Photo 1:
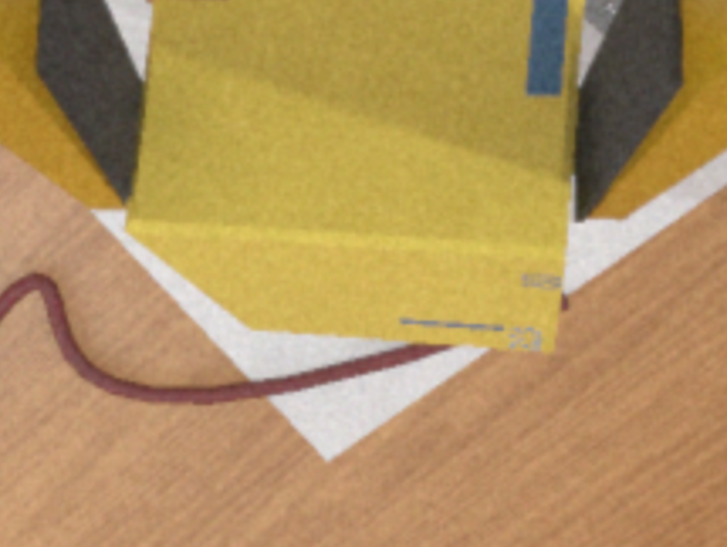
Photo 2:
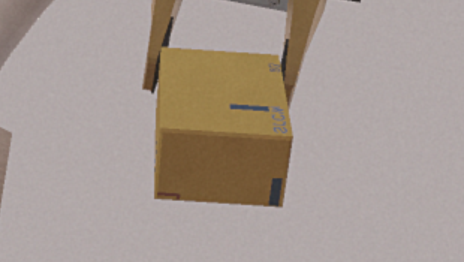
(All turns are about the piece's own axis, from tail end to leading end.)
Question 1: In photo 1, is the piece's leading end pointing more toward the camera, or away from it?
Away
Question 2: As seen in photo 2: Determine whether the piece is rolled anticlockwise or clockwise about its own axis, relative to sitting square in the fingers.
Anticlockwise
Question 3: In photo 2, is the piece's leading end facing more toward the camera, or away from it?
Toward
